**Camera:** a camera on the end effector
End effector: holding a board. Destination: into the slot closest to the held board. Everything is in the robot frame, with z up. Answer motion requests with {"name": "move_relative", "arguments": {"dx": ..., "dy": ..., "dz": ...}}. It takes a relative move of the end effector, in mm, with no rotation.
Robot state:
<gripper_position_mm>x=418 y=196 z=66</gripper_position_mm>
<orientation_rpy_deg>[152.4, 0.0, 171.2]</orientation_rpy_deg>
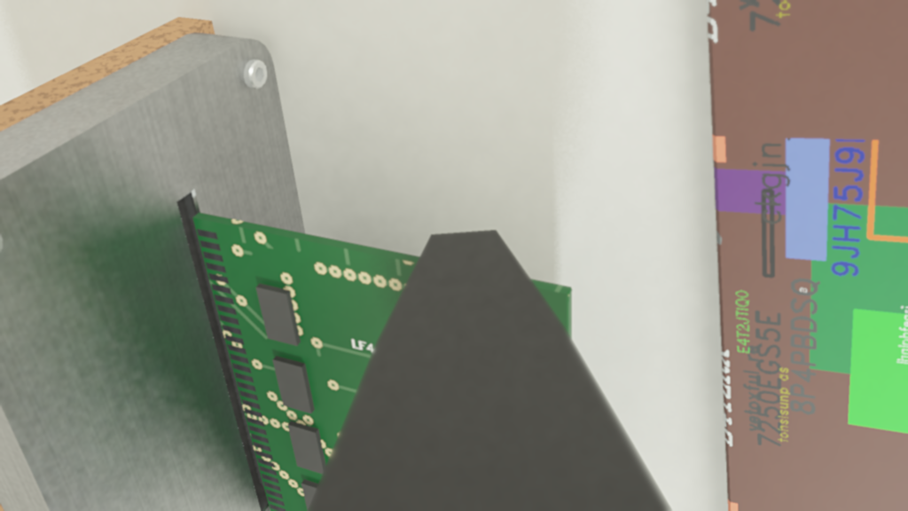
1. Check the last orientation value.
[152.4, 0.0, 171.2]
